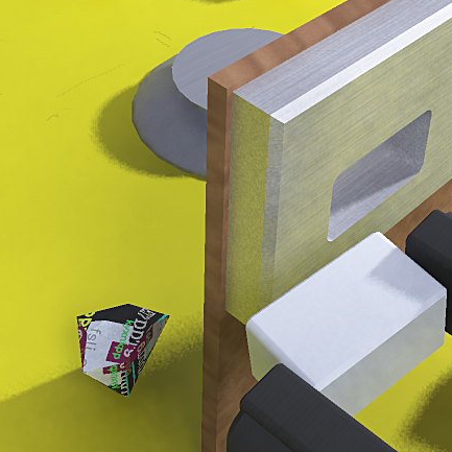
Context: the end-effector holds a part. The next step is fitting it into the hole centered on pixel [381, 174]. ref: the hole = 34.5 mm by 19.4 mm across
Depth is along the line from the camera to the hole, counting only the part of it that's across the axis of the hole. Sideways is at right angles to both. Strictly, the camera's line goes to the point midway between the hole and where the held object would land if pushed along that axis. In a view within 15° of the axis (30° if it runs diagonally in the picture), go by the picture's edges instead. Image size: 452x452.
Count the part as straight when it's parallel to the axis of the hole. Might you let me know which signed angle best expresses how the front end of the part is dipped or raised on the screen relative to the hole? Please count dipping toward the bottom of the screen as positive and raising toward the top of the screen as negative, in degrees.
-6.5°
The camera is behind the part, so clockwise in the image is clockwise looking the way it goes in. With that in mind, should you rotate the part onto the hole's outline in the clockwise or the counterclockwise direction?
Rotate it in the clockwise direction.
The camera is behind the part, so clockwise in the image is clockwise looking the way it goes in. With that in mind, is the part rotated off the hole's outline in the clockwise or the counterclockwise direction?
It's rotated off in the counterclockwise direction.
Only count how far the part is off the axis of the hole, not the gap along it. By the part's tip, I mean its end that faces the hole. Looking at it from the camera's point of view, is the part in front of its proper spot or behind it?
front
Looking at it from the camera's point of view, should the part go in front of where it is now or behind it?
behind
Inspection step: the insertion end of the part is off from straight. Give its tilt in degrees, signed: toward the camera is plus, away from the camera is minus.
-6.8°
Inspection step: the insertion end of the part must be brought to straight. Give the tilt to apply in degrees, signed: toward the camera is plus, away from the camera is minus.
6.8°
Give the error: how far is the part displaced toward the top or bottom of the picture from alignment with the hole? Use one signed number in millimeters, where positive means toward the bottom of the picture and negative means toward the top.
+29 mm
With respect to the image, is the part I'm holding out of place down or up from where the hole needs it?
down
